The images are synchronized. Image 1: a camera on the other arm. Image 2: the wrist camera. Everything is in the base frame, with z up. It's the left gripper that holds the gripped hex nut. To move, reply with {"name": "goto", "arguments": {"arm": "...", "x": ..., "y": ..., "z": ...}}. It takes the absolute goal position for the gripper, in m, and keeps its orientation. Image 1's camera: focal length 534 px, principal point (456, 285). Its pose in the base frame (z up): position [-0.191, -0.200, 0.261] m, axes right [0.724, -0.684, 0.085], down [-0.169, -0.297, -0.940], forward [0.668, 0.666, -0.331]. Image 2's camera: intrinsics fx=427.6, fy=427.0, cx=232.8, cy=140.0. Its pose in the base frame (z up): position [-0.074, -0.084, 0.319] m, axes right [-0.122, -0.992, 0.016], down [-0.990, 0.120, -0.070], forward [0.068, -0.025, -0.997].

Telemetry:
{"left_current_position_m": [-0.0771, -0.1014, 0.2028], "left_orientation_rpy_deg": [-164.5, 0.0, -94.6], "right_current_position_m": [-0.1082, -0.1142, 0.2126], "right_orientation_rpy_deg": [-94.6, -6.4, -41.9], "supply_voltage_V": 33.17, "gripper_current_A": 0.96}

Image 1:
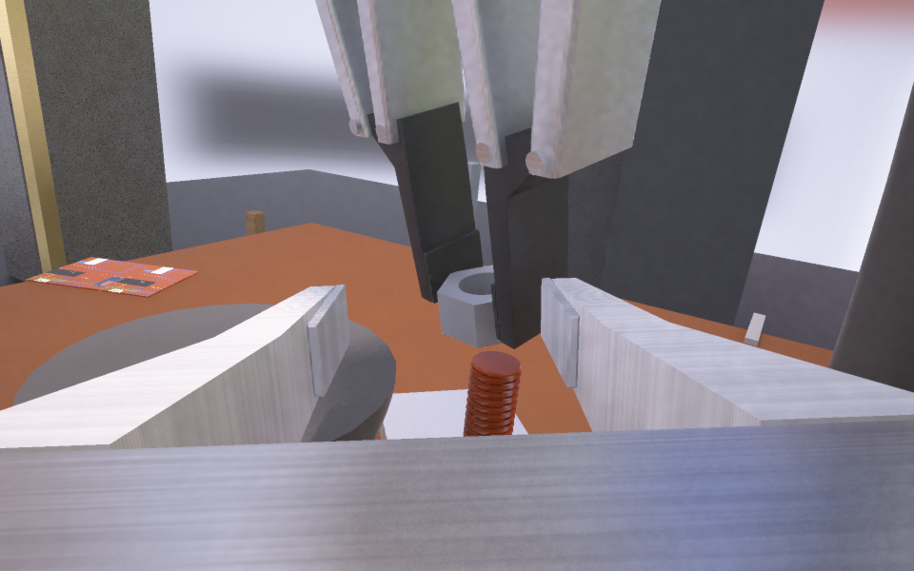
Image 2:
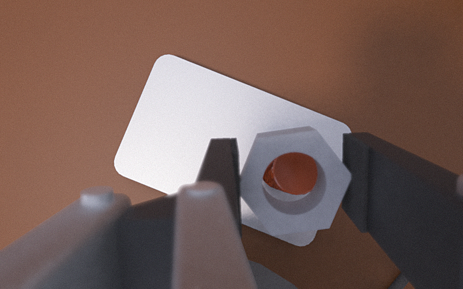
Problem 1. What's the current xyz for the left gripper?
[-0.0771, -0.1014, 0.2028]

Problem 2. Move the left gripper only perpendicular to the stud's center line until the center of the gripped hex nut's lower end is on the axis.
{"name": "goto", "arguments": {"arm": "left", "x": -0.0766, "y": -0.1058, "z": 0.2028}}
